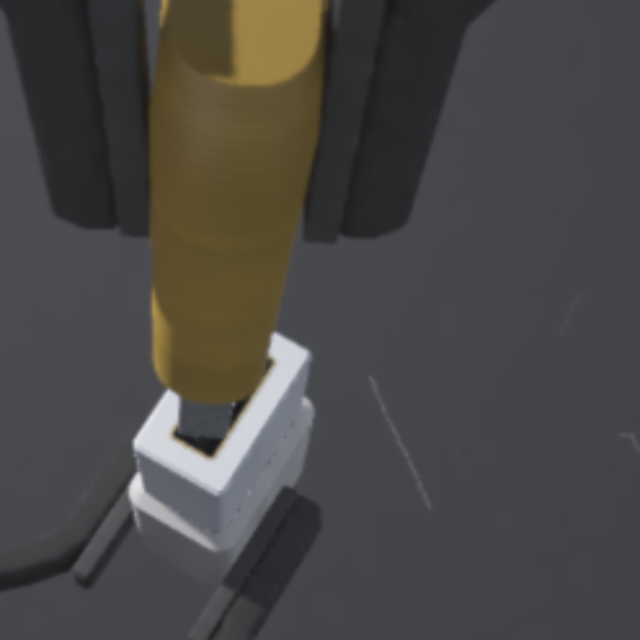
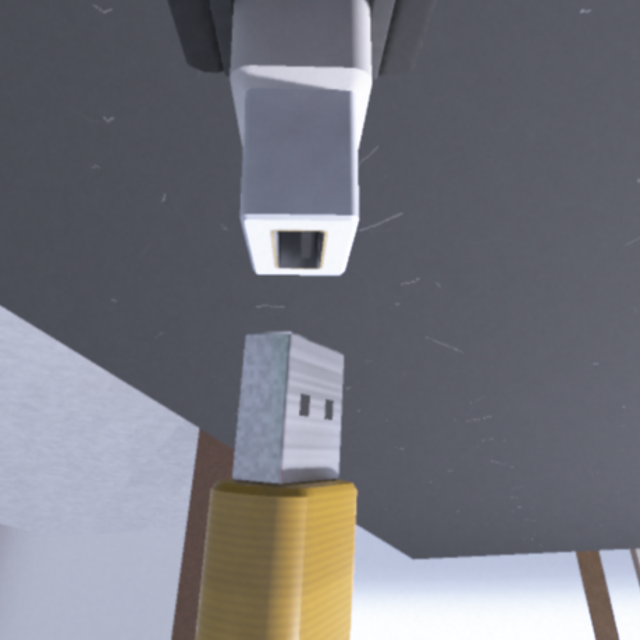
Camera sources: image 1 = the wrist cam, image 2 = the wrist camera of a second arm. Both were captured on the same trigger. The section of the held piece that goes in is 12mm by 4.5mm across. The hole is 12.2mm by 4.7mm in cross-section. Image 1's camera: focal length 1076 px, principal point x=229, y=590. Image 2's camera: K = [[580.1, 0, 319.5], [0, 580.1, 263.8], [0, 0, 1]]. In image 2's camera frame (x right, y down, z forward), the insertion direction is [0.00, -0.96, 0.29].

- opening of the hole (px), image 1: x=223, y=398
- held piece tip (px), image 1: x=208, y=374
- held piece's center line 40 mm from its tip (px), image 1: x=239, y=67
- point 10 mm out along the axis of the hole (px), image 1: x=224, y=351
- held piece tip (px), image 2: x=298, y=343
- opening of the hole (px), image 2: x=299, y=251
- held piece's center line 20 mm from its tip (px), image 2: x=282, y=584
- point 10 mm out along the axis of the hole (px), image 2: x=297, y=349
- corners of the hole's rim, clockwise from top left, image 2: x=273, y=230, x=325, y=230, x=320, y=268, x=277, y=268
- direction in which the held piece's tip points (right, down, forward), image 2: [0.06, -0.96, 0.29]
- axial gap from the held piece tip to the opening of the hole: 9.8 mm
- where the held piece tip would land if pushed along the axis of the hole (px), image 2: x=300, y=243
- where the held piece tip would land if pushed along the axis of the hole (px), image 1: x=209, y=418

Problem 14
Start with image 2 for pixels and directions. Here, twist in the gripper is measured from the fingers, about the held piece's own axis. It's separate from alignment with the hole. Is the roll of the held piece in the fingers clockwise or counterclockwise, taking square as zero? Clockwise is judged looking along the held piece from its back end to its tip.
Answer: clockwise

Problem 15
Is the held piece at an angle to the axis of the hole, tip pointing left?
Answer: no

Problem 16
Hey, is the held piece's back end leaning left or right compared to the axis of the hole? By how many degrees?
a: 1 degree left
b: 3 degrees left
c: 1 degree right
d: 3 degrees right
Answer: b

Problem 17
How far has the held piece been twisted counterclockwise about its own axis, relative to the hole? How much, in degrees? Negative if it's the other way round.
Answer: 26

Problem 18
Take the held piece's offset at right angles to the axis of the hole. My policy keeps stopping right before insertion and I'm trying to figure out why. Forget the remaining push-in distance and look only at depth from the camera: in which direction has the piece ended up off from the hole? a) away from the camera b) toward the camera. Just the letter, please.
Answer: b

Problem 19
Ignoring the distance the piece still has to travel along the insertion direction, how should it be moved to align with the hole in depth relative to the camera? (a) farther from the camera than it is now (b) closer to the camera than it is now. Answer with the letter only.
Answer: a
